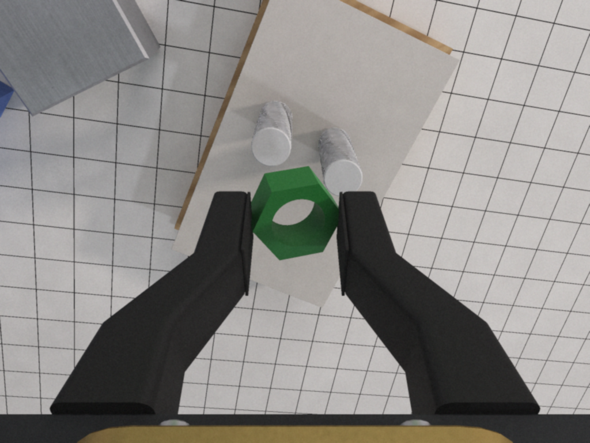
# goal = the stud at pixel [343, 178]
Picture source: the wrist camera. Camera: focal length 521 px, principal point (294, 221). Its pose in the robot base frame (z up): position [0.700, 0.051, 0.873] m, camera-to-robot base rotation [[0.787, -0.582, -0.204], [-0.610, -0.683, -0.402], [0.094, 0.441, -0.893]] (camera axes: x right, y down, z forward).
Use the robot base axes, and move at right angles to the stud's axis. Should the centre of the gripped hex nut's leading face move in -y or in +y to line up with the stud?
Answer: -y
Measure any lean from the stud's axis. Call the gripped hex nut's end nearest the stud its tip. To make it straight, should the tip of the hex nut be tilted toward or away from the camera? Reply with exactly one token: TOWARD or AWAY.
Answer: AWAY
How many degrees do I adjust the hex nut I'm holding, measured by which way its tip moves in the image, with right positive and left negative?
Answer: 12°
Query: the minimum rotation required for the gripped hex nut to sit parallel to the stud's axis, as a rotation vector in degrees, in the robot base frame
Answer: [-13, -6, 0]
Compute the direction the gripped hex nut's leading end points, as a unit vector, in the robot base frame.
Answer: [-0.05, 0.14, -0.99]
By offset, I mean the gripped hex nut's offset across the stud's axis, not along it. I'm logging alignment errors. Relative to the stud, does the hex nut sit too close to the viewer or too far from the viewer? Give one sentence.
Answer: It sits too close to the viewer.
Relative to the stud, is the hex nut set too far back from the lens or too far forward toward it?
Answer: Too far forward toward the lens, 3.3 mm.
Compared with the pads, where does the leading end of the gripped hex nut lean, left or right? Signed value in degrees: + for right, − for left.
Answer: -13
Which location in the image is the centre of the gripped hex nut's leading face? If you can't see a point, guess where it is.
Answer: (289, 203)
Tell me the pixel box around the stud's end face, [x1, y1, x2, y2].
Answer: [323, 160, 362, 197]
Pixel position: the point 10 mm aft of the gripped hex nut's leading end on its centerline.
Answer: (298, 223)
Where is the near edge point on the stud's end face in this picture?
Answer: (341, 160)
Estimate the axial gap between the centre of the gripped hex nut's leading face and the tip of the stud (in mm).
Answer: 22.9 mm
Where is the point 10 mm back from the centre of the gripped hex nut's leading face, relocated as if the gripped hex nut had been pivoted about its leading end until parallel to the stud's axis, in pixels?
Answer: (289, 218)
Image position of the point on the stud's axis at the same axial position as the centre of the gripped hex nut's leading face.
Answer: (350, 208)
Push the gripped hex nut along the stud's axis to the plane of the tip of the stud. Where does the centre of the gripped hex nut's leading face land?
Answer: (290, 174)
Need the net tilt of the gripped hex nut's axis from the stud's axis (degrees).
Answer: 15°
